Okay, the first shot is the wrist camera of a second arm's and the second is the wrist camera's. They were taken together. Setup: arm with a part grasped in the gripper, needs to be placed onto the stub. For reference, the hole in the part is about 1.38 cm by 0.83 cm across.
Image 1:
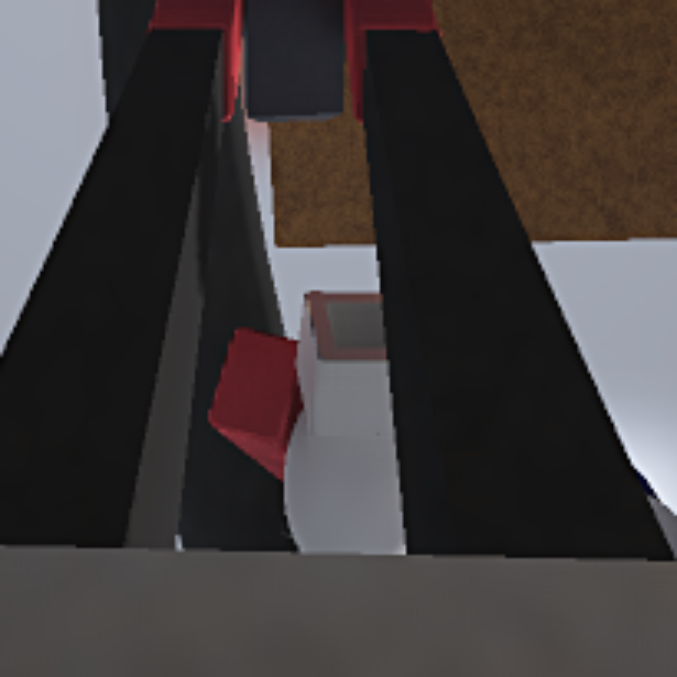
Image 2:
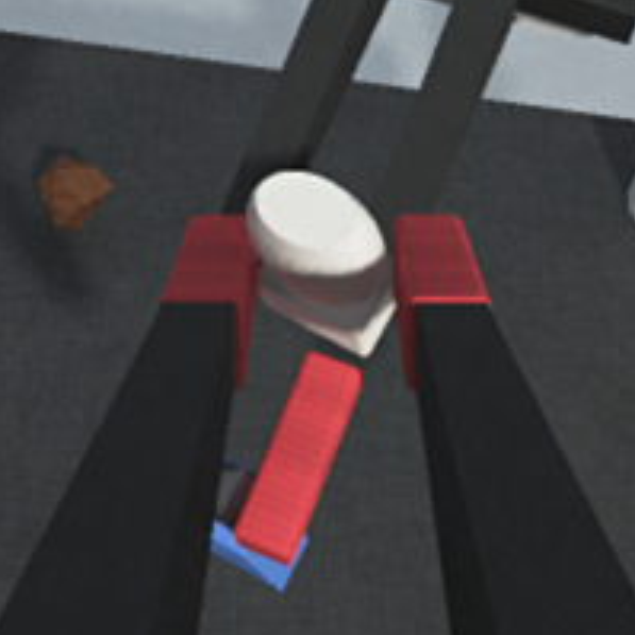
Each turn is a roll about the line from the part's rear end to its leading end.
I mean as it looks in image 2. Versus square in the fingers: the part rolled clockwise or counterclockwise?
clockwise
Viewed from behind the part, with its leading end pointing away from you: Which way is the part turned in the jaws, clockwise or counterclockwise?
clockwise
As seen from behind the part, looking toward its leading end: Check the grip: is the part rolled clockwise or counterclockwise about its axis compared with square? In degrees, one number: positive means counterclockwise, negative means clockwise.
-30
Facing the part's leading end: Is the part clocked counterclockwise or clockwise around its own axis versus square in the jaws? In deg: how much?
30° counterclockwise
